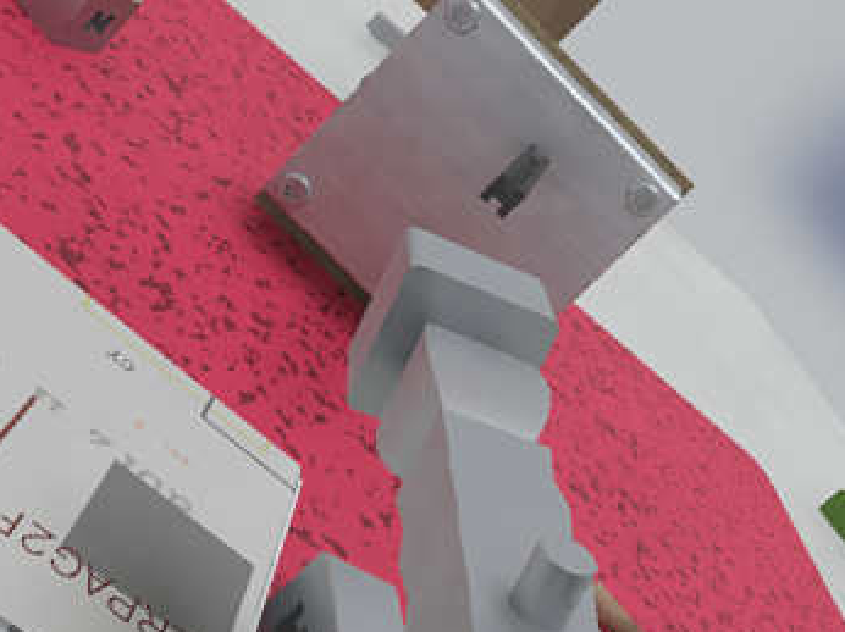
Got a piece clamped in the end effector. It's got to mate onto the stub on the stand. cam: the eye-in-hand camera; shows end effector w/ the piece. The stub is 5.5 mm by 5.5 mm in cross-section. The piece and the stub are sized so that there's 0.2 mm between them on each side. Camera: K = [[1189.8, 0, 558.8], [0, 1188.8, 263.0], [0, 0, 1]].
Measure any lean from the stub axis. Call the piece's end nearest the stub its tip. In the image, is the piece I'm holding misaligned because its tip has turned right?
No

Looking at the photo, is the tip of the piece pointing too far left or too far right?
It's pointing too far left.

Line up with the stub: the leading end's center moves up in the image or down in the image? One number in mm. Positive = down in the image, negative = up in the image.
-2.4

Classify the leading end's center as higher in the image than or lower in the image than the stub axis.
lower

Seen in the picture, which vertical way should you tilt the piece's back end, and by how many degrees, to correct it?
Up, 7.6°

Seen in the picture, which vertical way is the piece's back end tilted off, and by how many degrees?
Down, 7.6°

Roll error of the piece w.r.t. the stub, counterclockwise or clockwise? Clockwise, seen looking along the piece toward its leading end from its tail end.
counterclockwise

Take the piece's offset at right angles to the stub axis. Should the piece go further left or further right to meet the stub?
left

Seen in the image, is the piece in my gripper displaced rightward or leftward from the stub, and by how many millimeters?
Rightward, 2.8 mm

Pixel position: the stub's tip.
(502, 196)

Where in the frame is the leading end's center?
(445, 317)

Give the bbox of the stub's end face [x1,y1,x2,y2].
[479, 174, 525, 217]

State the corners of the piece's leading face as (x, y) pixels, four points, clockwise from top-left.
(407, 222), (545, 280), (480, 406), (344, 354)

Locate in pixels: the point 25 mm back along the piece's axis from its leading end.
(464, 427)

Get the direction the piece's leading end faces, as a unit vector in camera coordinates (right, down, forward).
[-0.16, -0.33, 0.93]

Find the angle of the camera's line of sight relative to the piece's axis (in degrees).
22.0 degrees

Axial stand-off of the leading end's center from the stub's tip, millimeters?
Hard to tell from nearly end-on: about 59 to 79 mm. A side view would help.

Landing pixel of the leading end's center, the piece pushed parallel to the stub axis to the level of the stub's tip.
(519, 211)

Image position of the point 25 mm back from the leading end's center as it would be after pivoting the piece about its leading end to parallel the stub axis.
(393, 391)
